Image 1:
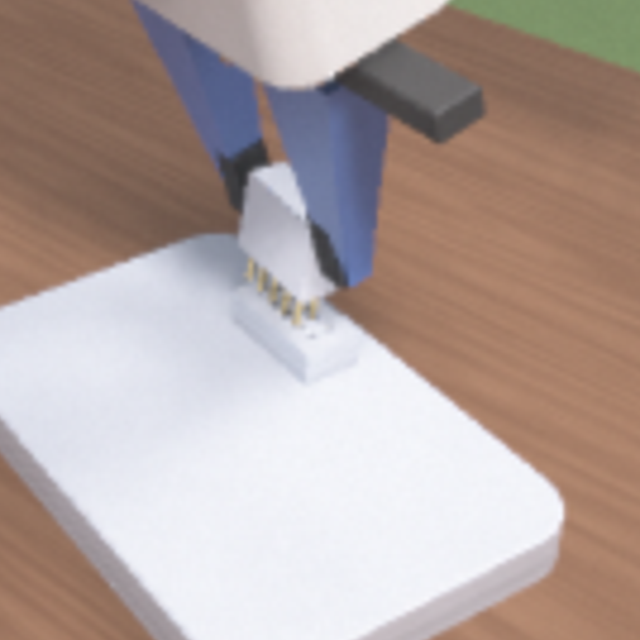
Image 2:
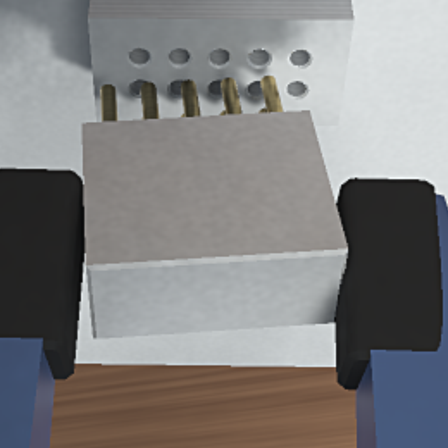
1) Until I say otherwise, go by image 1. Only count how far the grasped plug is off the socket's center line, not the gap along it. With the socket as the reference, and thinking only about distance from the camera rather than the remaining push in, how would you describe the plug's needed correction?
Closer to the camera

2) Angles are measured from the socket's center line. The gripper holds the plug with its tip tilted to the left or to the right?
The tip is tilted to the left.

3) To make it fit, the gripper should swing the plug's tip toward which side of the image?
Right

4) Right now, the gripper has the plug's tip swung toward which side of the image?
Left

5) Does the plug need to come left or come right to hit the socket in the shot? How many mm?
Right, 3 mm

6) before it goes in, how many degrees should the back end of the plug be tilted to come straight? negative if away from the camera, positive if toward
-2°

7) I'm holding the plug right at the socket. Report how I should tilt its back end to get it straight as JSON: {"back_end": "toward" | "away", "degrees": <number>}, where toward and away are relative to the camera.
{"back_end": "away", "degrees": 2}
